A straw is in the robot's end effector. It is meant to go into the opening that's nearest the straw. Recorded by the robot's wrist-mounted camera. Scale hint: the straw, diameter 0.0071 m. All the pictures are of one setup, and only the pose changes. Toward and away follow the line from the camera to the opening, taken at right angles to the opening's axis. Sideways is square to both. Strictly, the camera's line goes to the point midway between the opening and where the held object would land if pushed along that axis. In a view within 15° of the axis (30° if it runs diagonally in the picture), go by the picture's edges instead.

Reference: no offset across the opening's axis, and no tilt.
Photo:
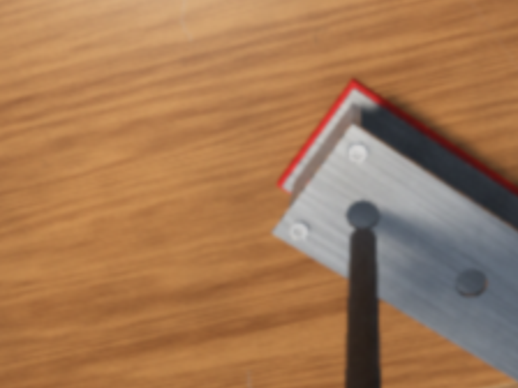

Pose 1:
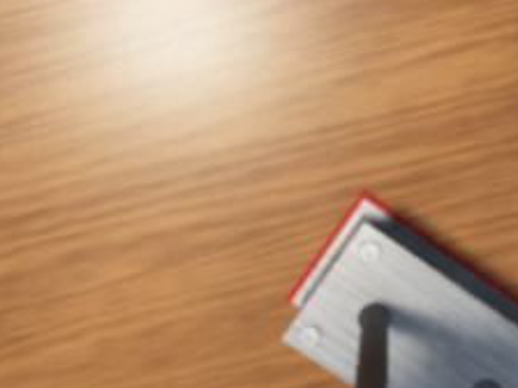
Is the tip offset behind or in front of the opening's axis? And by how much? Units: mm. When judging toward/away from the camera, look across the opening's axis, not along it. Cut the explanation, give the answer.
2.1 mm in front
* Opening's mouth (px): [374, 319]
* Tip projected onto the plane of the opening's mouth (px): [374, 311]
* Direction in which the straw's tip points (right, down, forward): [0.03, -0.10, 0.99]

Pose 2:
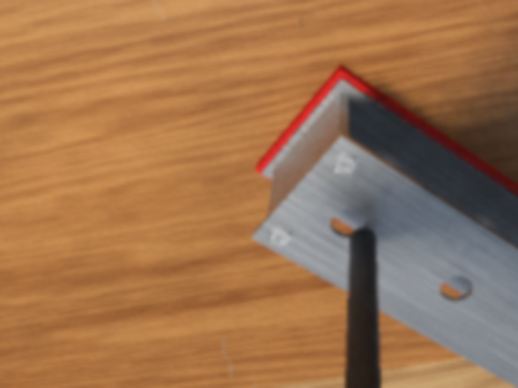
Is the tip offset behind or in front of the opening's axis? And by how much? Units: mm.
2.7 mm behind
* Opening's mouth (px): [348, 223]
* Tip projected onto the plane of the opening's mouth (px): [362, 231]
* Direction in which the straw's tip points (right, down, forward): [0.00, -0.35, 0.94]

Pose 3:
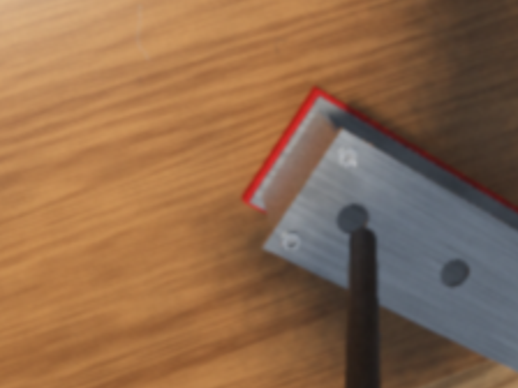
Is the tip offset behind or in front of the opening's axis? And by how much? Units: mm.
1.7 mm in front
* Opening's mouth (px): [353, 218]
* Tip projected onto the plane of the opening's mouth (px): [349, 214]
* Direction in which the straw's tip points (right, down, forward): [0.00, -0.35, 0.94]

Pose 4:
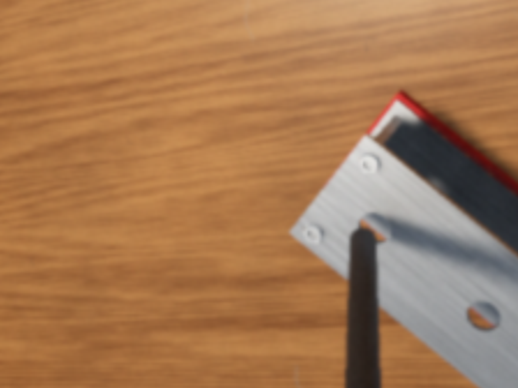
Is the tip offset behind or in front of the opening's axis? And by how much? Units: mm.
1.6 mm in front
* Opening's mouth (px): [374, 228]
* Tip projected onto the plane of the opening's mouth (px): [375, 222]
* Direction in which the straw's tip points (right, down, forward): [0.00, -0.35, 0.94]
